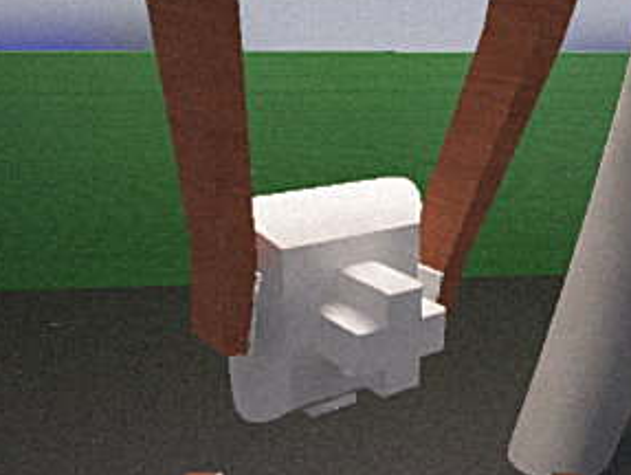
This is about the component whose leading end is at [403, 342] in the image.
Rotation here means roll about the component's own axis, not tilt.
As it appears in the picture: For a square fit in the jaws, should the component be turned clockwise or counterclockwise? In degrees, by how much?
11.6° clockwise

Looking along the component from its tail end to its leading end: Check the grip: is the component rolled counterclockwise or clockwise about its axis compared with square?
clockwise

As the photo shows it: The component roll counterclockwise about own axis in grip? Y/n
yes

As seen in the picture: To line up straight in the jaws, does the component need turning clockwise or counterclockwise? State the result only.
clockwise
